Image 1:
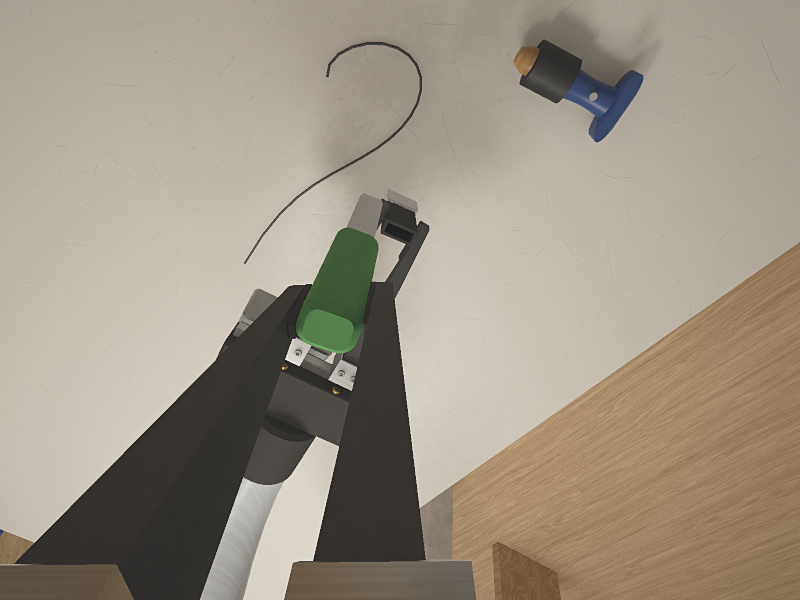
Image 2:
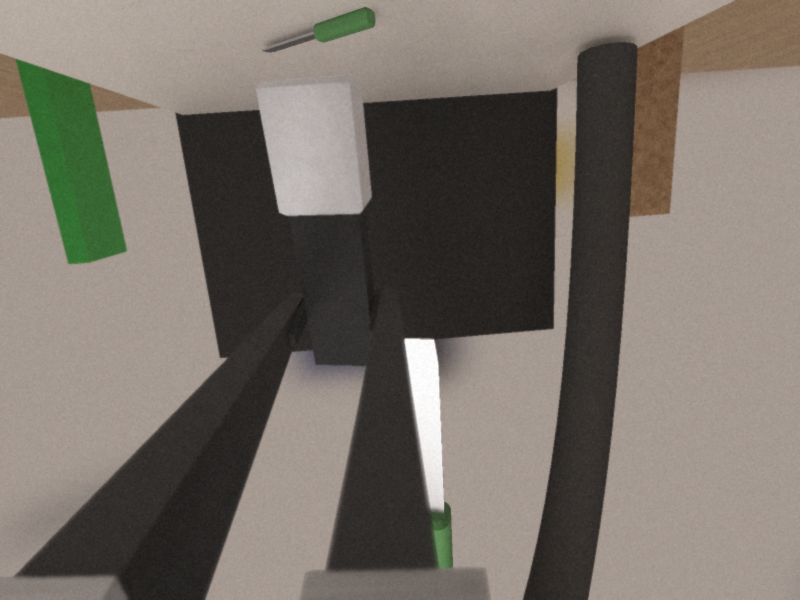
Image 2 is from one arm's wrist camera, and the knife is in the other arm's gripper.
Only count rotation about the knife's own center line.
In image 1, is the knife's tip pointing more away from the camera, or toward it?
away

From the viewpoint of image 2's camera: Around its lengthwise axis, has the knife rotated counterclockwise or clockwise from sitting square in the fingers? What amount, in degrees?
counterclockwise, 25°
